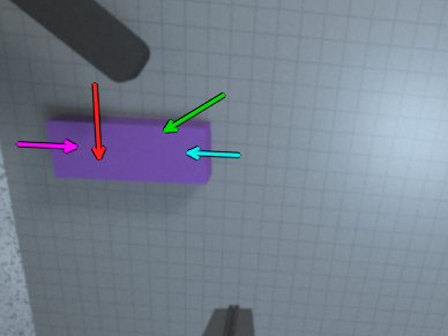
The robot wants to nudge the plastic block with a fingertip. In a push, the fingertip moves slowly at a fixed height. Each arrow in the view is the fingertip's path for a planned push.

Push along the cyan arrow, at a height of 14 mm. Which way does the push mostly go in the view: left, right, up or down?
left

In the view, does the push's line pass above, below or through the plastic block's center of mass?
Through it

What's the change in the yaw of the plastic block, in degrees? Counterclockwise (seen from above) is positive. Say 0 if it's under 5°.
0
